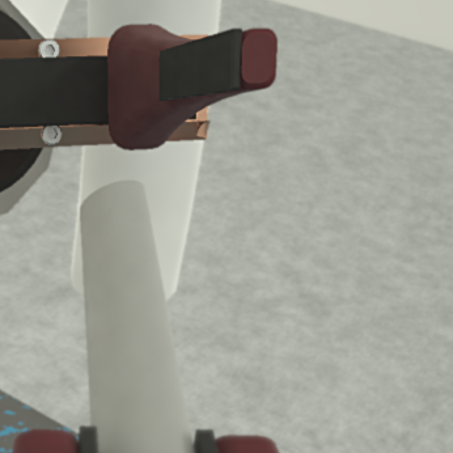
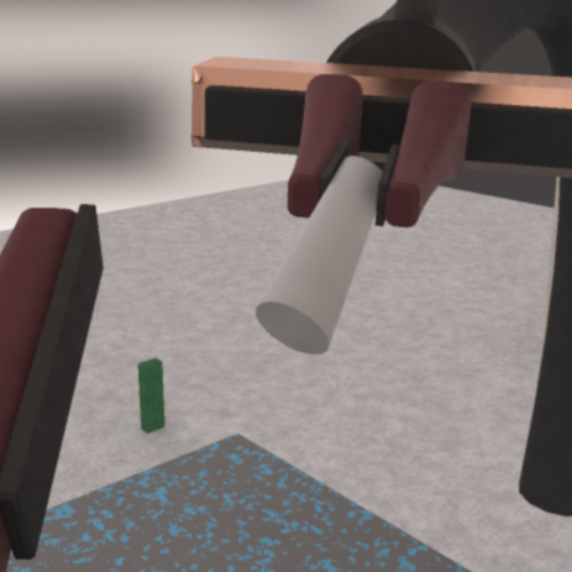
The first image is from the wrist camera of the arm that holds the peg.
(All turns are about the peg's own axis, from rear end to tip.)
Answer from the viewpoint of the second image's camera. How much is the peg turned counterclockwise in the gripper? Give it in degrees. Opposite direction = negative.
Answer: -26.5
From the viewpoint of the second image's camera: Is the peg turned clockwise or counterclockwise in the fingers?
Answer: clockwise
